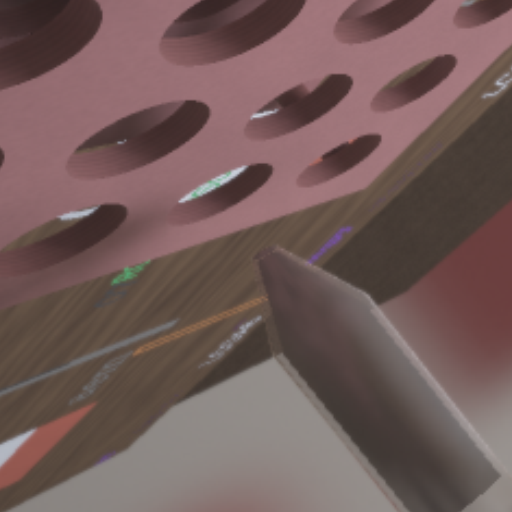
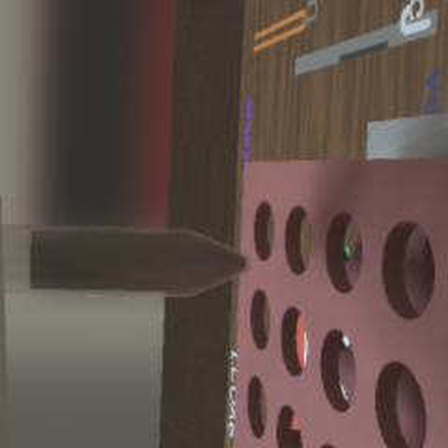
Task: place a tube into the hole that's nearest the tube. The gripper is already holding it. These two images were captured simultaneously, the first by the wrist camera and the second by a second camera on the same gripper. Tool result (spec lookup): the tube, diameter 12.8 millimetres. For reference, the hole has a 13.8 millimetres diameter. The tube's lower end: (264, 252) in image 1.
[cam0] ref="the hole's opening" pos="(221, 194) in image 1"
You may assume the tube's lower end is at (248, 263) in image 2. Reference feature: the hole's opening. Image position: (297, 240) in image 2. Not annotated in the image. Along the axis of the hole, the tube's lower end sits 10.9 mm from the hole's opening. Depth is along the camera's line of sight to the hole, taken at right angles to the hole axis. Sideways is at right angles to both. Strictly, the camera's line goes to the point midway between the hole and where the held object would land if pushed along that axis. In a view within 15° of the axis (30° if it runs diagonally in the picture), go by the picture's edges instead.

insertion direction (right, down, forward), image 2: [1.00, 0.02, 0.07]
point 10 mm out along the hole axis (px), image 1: (269, 254)
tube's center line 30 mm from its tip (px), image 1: (411, 437)
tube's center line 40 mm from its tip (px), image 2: (36, 259)
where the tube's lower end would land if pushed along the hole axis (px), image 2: (304, 264)

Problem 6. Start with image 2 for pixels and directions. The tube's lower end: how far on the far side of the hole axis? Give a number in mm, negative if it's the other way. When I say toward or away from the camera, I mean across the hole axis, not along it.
-3.4

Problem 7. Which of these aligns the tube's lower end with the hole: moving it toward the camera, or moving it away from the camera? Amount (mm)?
away, 3.4 mm
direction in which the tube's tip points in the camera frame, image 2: [1.00, 0.02, 0.07]
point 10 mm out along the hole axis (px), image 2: (247, 239)
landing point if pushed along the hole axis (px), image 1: (210, 184)

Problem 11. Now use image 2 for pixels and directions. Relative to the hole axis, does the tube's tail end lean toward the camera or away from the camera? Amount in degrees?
0.0°
